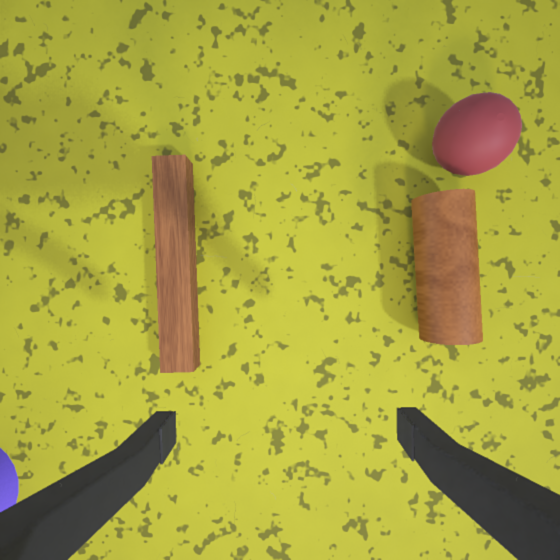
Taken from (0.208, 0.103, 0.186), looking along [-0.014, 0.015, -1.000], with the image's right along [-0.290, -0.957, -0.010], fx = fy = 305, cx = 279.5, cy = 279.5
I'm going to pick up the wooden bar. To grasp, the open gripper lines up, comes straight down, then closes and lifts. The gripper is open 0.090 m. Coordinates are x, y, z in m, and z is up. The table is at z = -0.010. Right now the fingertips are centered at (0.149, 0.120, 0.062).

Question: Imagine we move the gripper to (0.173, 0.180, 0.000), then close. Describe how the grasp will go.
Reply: It's held firmly, and lifts cleanly.

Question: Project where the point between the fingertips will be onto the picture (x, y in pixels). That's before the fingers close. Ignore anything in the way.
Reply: (179, 365)
